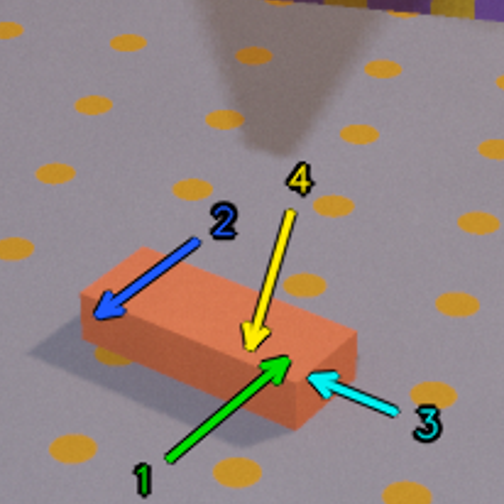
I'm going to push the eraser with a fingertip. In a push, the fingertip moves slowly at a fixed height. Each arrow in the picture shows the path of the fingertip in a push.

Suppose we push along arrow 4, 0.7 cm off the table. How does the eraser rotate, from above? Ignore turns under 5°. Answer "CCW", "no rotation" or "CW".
CW
